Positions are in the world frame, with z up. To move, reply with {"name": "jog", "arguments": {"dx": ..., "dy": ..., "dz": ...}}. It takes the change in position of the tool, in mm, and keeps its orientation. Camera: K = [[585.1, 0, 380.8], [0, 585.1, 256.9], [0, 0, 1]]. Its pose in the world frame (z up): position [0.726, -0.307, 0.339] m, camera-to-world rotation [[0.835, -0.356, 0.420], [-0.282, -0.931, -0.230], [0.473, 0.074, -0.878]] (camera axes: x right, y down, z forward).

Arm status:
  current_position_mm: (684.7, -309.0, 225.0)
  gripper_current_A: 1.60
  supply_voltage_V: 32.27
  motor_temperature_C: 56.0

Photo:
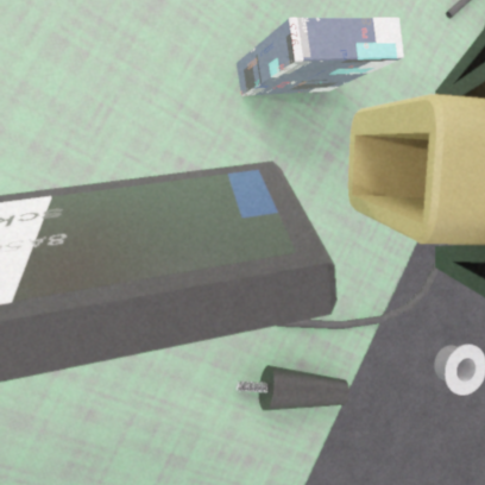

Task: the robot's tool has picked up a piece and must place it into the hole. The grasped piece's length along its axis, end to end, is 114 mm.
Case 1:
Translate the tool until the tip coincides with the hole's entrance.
{"name": "jog", "arguments": {"dx": 19.5, "dy": 4.2, "dz": -2.6}}
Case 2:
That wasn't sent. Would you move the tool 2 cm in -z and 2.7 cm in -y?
{"name": "jog", "arguments": {"dx": 0.0, "dy": -27.0, "dz": -20.0}}
